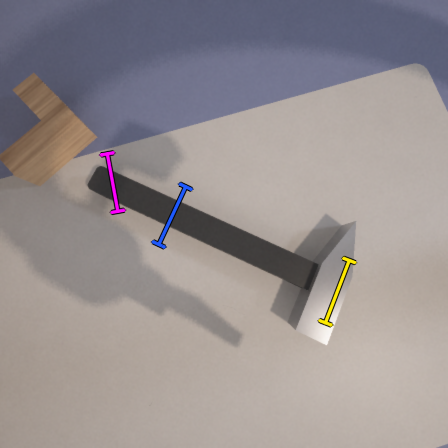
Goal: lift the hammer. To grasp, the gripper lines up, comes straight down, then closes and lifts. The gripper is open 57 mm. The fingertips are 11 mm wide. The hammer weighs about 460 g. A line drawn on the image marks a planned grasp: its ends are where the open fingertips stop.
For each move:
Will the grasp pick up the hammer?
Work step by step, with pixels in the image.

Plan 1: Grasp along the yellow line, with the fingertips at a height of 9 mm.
Open fingertips: (325, 322) and (349, 260)
Way in: a finger hits the hammer at (327, 325).
Answer: No.
